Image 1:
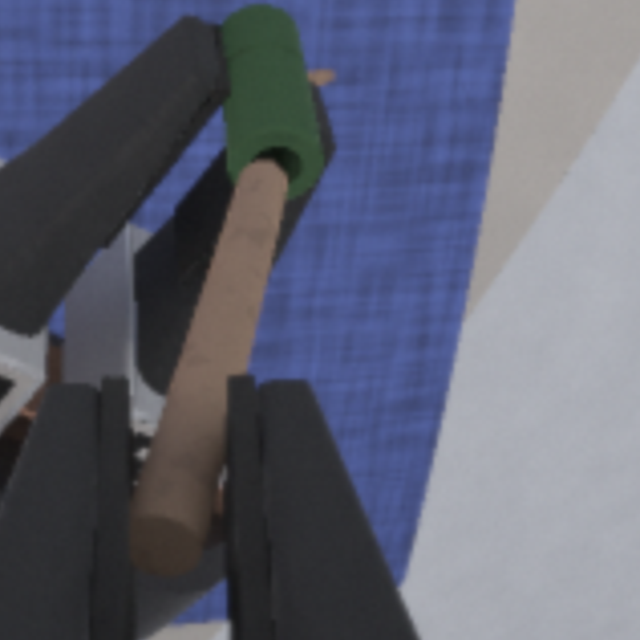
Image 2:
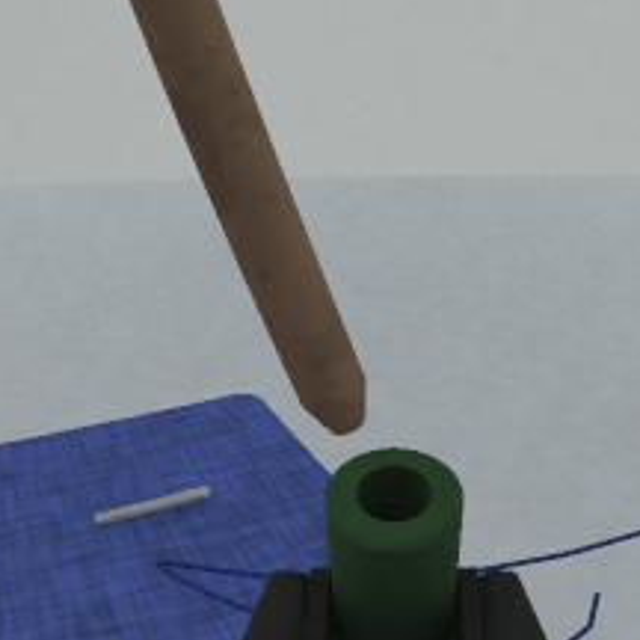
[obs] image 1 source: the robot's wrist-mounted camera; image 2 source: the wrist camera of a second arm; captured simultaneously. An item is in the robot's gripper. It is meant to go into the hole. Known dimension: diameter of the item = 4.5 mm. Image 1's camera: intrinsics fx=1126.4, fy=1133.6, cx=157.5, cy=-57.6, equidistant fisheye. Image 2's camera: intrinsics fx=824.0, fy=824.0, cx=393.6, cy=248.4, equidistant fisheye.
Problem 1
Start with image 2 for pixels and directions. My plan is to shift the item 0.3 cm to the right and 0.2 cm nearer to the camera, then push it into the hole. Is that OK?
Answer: Not yet. Swing the item's tail end 17.7° to the right and 8.2° nearer to the camera, pivoting on its tip. Then make that move, and slide it straight in.
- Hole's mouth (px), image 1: (276, 167)
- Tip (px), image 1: (266, 172)
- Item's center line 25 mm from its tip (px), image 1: (229, 306)
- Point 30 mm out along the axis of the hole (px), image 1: (306, 408)
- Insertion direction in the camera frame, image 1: [0.00, -0.47, 0.88]
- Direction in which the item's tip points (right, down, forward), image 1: [0.19, -0.20, 0.96]
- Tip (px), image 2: (347, 423)
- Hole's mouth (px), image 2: (394, 493)
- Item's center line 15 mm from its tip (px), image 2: (260, 220)
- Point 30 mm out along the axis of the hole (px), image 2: (394, 54)
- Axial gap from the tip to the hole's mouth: 0.5 cm
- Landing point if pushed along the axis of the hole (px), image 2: (349, 472)
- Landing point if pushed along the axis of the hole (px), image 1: (262, 141)

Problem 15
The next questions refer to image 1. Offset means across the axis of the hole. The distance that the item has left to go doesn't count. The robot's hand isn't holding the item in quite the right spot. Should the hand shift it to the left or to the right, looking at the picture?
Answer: It should shift it to the right.

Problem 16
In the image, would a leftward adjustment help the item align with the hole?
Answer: No
